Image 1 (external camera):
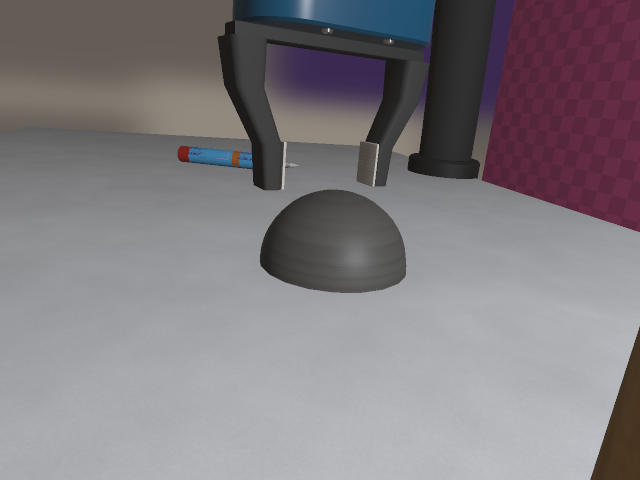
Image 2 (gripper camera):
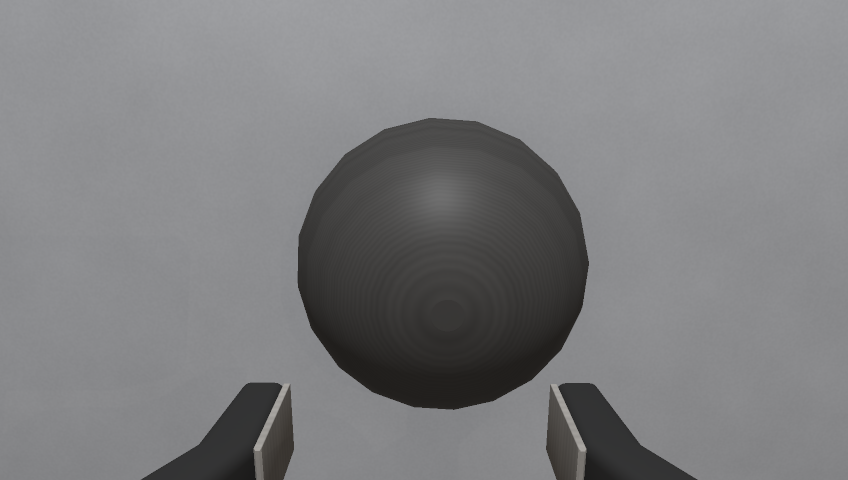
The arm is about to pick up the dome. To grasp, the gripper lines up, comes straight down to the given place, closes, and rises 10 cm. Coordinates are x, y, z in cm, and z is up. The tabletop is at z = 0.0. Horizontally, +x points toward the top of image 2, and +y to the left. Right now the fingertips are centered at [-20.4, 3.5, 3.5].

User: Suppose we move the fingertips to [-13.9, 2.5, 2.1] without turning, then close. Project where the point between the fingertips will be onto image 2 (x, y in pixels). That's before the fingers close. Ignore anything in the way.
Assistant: [466, 97]

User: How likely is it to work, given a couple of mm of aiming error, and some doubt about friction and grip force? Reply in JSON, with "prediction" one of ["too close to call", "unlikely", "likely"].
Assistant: {"prediction": "unlikely"}

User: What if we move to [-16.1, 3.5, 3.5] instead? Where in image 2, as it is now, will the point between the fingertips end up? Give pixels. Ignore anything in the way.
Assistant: [419, 215]

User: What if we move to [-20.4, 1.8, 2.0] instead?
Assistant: [492, 382]

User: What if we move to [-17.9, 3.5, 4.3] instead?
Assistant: [420, 320]

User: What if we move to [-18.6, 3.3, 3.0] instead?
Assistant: [427, 326]
